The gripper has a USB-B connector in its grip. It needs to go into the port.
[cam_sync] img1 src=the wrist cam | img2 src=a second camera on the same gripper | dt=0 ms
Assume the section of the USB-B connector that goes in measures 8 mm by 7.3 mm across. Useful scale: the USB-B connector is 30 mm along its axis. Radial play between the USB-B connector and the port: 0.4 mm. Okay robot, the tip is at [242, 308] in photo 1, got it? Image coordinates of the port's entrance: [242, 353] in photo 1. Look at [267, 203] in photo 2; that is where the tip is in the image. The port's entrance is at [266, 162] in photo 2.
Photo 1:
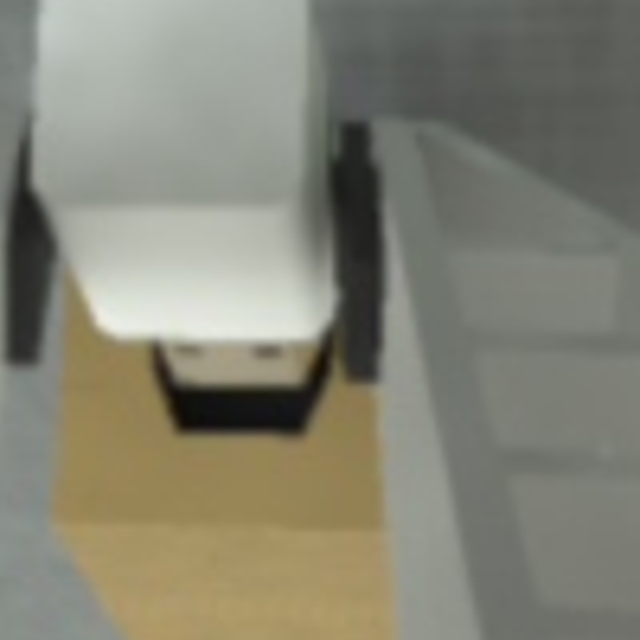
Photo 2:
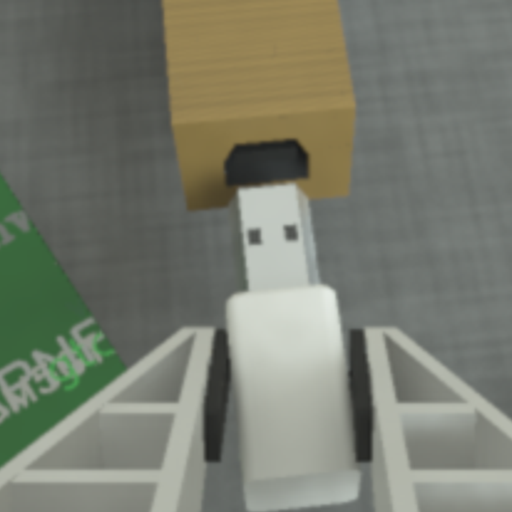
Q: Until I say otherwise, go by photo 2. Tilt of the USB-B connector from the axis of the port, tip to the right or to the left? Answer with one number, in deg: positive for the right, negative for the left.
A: -0.1

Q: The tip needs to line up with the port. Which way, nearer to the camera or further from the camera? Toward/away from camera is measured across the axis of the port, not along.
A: nearer

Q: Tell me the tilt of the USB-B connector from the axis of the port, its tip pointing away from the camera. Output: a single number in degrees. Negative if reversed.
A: +1.0
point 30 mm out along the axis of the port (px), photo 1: [173, 130]
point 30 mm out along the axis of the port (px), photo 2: [300, 445]
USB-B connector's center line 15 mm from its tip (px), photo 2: [283, 339]
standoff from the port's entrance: 4.3 mm
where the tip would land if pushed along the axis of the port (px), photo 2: [263, 167]
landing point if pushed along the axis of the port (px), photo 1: [250, 335]
